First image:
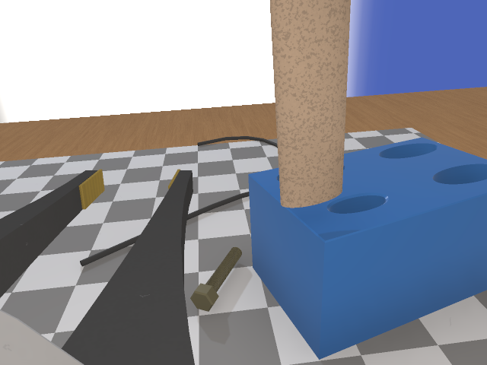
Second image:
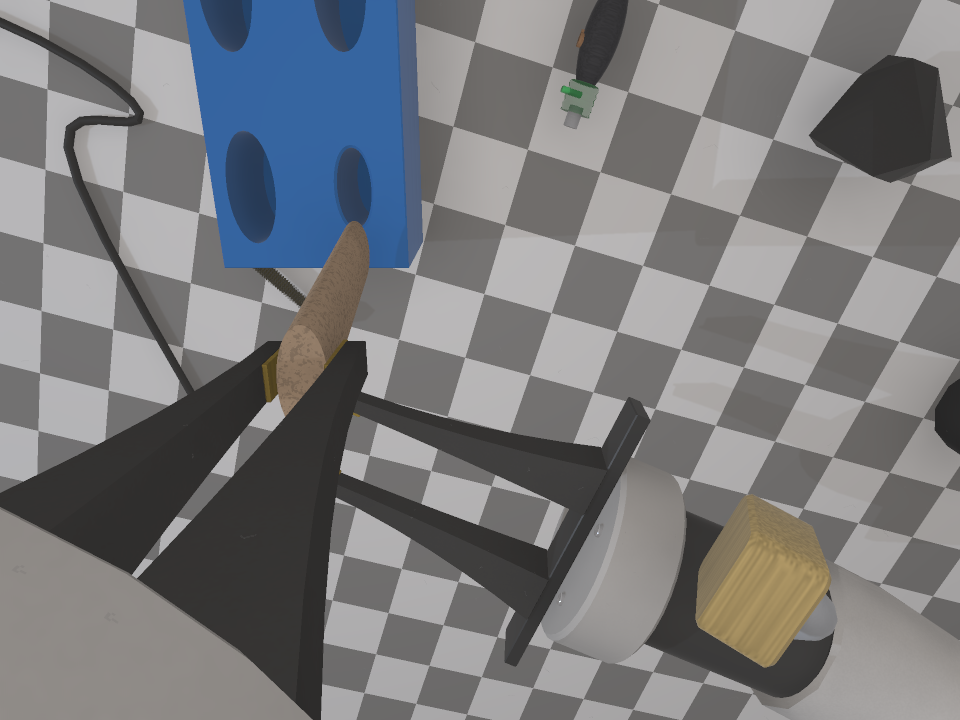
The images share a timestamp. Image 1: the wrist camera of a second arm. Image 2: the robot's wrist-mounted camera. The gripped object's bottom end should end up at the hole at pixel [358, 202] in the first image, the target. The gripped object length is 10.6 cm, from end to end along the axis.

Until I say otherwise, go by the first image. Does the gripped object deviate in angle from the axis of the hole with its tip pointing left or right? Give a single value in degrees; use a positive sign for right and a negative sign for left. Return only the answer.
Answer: 1
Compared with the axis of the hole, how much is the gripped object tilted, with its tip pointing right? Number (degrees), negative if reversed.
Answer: 1
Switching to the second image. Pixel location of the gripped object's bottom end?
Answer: (354, 257)
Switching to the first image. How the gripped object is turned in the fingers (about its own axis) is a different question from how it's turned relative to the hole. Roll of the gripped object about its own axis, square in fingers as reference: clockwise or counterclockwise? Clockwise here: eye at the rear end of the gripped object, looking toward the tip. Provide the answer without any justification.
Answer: Clockwise
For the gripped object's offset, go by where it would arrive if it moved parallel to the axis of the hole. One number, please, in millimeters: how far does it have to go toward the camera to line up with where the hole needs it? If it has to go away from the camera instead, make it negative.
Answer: -15.1 mm
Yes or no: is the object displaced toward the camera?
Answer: Yes
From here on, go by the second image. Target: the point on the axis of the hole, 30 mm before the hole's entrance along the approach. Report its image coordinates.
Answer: (336, 196)
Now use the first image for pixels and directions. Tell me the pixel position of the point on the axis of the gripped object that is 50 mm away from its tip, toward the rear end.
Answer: (311, 81)
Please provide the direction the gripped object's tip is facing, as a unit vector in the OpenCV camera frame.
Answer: [0.09, 0.86, 0.51]
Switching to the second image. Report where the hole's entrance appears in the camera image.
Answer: (353, 188)
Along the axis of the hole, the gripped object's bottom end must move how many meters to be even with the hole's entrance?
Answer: 0.0091 m
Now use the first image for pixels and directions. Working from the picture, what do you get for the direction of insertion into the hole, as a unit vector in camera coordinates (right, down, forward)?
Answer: [0.05, 0.91, 0.42]
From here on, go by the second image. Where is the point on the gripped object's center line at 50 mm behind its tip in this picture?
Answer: (336, 300)
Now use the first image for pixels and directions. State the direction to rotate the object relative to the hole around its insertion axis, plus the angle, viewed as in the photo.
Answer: counterclockwise, 5°
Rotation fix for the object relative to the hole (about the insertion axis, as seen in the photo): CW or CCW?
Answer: CCW
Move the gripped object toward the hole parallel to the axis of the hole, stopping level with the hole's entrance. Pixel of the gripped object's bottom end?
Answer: (311, 215)
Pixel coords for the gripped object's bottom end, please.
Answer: (311, 196)
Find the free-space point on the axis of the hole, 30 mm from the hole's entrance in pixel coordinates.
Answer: (363, 140)
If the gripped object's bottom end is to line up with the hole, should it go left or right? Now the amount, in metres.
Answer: Right, 0.0201 m
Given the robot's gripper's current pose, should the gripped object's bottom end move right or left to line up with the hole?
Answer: Right
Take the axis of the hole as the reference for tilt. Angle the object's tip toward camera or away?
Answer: toward
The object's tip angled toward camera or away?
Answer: away
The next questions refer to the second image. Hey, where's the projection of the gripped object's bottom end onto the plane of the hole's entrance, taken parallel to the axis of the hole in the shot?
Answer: (358, 253)
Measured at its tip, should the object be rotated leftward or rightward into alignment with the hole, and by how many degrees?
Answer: Rightward, 4°
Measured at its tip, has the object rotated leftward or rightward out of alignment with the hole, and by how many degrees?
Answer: Leftward, 4°
